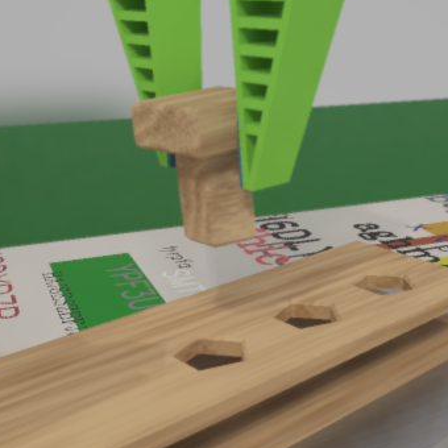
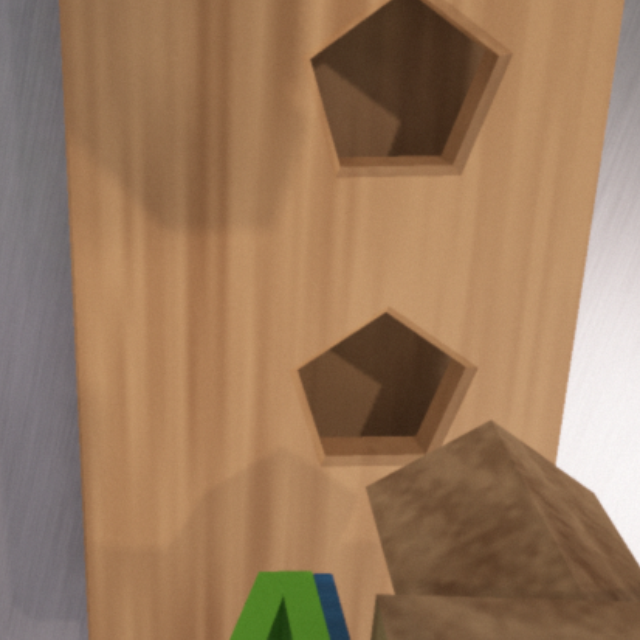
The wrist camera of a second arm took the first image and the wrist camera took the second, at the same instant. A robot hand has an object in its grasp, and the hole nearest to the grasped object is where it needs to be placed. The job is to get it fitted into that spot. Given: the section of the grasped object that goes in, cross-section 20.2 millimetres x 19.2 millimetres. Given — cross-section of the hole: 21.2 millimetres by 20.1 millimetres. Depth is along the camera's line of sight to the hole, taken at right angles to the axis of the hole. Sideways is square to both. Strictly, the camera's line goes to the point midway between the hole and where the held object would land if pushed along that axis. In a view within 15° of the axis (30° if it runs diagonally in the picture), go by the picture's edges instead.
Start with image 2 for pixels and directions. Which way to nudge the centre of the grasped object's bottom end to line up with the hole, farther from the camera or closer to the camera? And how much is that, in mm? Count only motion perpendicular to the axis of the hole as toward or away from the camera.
farther, 4.7 mm
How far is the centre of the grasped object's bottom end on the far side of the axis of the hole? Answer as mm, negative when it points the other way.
-4.7
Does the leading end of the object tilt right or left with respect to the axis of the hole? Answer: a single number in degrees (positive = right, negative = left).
+4
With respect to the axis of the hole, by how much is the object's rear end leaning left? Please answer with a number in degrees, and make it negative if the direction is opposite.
+4
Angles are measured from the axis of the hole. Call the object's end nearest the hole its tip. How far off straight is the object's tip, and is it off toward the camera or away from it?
2°, toward the camera
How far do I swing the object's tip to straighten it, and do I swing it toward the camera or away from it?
2°, away from the camera
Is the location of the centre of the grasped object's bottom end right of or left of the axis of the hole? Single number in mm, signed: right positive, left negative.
+2.7
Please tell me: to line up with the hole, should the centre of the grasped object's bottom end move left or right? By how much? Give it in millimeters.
left, 2.7 mm
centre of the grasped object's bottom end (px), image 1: (224, 236)
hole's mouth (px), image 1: (211, 350)
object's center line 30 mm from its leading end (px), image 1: (212, 129)
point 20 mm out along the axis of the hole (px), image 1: (209, 284)
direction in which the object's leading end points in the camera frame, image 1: [0.07, 0.95, 0.29]
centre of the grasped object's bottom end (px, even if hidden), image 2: (470, 511)
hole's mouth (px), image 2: (381, 396)
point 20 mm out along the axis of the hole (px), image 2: (425, 484)
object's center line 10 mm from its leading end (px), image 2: (503, 588)
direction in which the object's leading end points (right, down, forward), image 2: [0.04, -0.40, 0.91]
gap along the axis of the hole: 32.9 mm
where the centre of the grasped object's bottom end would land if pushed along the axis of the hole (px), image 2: (386, 357)
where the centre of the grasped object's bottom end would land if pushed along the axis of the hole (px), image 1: (226, 345)
